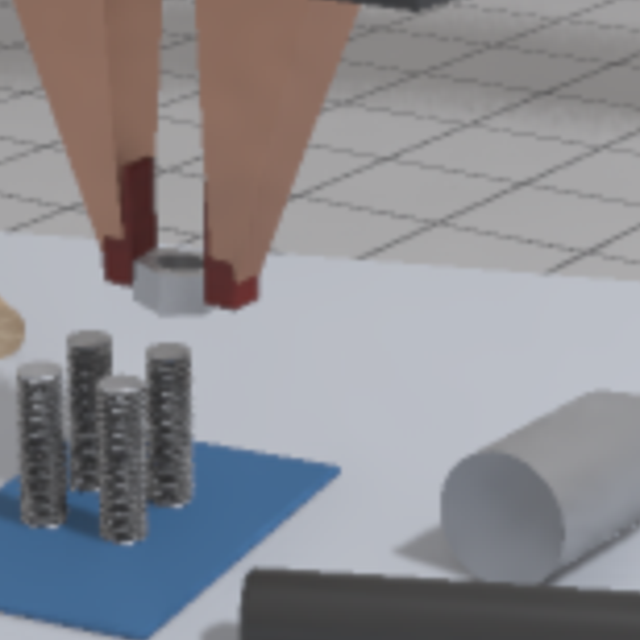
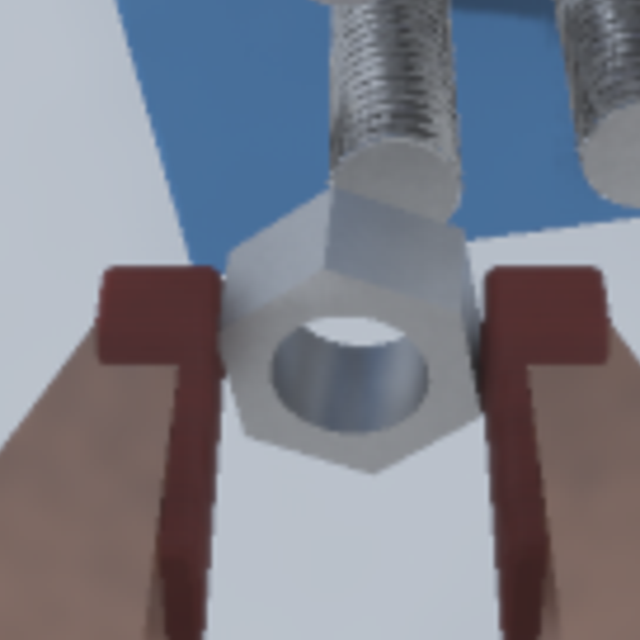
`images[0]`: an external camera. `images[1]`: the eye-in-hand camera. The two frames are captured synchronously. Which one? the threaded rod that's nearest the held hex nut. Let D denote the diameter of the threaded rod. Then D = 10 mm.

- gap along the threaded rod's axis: 10.8 mm
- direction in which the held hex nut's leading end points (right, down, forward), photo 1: [-0.04, 0.87, 0.49]
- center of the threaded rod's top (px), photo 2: (395, 192)
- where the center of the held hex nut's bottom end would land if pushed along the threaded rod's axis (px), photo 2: (357, 191)
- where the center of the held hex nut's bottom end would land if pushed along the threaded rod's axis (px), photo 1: (179, 352)
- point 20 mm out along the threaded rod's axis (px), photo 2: (401, 383)
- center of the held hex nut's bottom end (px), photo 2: (358, 289)
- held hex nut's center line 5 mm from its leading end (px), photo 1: (180, 278)
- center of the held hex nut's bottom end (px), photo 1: (178, 302)
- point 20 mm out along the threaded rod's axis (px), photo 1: (167, 255)
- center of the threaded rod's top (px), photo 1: (168, 350)
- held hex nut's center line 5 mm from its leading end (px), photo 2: (353, 339)
